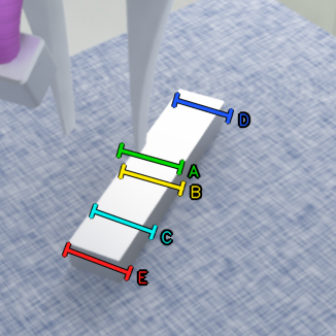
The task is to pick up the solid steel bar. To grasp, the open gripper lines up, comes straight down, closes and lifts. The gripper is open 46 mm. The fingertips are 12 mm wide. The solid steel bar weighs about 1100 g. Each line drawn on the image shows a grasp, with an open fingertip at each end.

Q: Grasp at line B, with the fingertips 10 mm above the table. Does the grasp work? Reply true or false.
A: true
